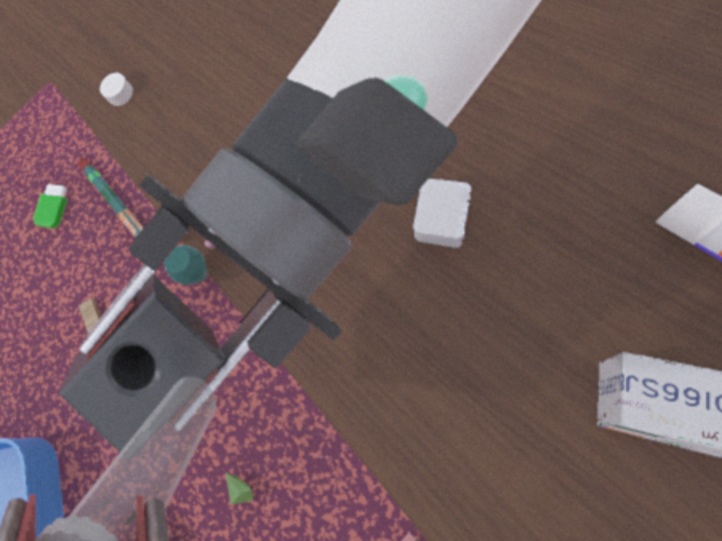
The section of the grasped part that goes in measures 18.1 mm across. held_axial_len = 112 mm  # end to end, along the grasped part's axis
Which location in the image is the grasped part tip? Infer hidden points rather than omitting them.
[194, 399]

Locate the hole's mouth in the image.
[133, 369]

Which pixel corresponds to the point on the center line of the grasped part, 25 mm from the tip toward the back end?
[178, 423]

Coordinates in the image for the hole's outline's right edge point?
[155, 367]

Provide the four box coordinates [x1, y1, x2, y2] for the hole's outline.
[110, 346, 155, 392]

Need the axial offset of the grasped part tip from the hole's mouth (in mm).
24.7

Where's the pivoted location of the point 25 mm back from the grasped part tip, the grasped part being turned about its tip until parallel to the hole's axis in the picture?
[200, 426]

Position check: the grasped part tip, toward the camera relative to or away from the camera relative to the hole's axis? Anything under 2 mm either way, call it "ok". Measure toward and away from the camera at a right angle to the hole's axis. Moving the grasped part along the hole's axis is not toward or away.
away

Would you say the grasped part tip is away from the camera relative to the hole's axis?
yes

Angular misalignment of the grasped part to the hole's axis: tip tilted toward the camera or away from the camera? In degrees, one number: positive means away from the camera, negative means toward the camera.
2

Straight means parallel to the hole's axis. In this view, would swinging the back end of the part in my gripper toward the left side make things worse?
Yes

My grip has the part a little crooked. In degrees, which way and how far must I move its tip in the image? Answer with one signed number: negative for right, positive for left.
17°
